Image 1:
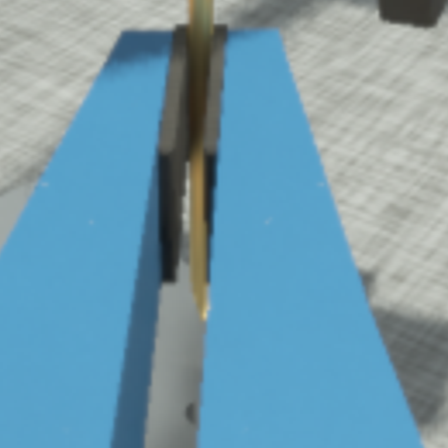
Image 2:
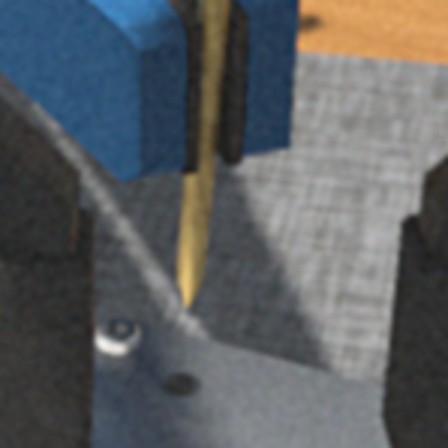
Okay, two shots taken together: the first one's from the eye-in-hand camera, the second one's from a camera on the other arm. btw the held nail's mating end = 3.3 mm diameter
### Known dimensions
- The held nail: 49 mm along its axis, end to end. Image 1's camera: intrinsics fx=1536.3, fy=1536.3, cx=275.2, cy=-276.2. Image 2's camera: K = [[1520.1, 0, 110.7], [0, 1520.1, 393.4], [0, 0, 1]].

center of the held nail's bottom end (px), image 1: (203, 320)
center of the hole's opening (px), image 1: (203, 412)
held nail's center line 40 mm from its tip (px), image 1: (200, 29)
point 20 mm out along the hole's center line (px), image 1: (201, 284)
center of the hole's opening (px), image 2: (182, 385)
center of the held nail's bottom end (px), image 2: (187, 305)
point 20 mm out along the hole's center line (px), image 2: (183, 252)
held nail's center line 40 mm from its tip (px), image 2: (213, 15)
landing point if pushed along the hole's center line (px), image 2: (186, 392)
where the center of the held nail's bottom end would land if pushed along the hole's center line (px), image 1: (204, 404)
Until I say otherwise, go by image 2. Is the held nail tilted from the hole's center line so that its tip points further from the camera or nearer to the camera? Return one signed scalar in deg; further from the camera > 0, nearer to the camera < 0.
7
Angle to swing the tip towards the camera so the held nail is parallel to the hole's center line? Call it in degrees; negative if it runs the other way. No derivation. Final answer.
7
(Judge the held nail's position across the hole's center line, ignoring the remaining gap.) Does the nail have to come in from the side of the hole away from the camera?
No
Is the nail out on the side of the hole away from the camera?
No
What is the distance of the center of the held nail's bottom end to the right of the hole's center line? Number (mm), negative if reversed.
0.6
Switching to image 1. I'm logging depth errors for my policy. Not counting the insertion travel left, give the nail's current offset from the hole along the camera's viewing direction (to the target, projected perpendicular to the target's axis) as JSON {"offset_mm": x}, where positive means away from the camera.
{"offset_mm": 1.6}
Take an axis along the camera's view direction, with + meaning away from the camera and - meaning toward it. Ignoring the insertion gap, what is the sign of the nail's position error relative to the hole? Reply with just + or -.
+
